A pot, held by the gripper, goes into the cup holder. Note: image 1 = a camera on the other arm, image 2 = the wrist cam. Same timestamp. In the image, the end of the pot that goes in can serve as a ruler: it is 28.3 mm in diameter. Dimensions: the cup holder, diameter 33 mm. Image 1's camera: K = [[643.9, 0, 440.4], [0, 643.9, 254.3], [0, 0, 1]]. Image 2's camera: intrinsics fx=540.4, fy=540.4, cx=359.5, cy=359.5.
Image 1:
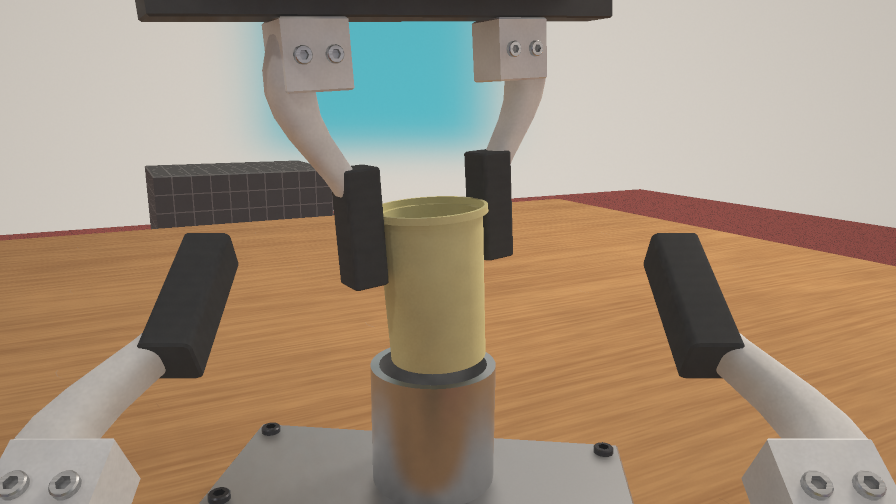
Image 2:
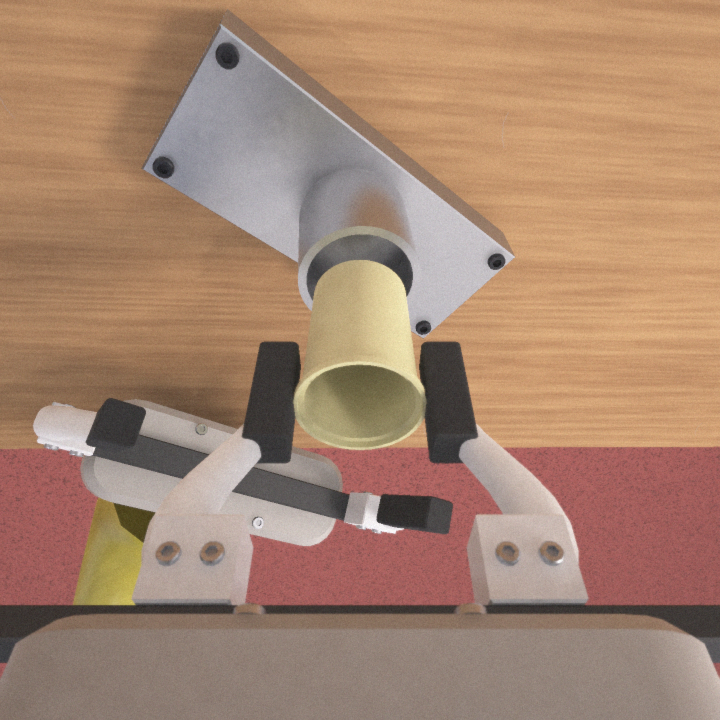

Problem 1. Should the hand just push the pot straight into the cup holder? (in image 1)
No. Swing the pot's back end 3° right and 2° away from the camera, pivoting on its tip. Shift the pot 3.2 mm away from the camera. Then guide it straight in.
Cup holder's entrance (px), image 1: (433, 362)
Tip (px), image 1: (438, 353)
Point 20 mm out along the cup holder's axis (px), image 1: (433, 300)
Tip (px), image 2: (359, 298)
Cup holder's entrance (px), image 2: (359, 281)
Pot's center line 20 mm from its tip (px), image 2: (359, 342)
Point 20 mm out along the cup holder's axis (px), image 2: (364, 322)
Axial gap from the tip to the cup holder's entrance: 4.2 mm
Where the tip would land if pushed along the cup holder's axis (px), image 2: (359, 290)
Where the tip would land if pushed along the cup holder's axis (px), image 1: (438, 366)
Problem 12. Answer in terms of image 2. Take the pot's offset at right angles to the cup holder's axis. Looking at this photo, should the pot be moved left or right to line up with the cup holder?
It should be moved right.
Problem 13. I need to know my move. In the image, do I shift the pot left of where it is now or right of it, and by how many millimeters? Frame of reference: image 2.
Right of it, 0.6 mm
